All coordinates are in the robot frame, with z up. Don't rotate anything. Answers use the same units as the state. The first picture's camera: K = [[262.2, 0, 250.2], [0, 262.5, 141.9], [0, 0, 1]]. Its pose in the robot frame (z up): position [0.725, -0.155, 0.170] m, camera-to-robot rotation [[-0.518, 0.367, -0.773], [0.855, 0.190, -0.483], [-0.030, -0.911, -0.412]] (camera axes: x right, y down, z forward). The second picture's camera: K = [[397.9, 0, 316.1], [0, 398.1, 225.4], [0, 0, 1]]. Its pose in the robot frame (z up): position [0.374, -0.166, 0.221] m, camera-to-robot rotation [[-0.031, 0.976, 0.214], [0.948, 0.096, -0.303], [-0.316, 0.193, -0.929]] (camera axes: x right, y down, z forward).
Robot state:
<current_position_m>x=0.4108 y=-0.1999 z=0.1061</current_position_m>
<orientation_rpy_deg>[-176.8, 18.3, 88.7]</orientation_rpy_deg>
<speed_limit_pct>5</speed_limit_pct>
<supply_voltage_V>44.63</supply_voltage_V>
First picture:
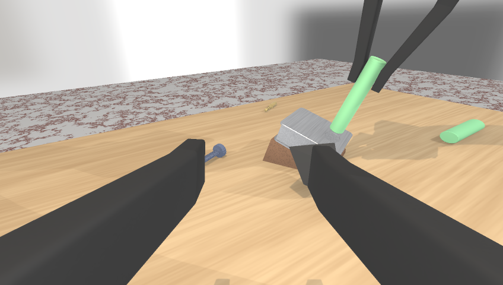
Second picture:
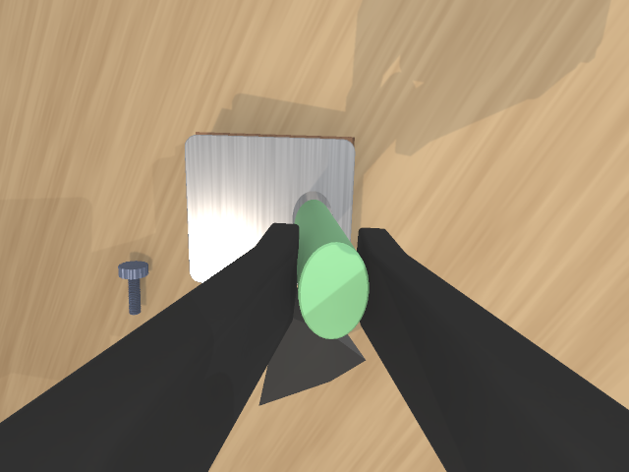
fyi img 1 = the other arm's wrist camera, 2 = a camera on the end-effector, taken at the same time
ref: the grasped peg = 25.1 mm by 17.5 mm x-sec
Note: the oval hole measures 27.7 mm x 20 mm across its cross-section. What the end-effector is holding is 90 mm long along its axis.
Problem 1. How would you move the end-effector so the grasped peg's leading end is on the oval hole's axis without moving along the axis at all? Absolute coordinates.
x=0.4097 y=-0.1999 z=0.1061
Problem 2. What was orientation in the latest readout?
[-176.8, 18.3, 88.7]
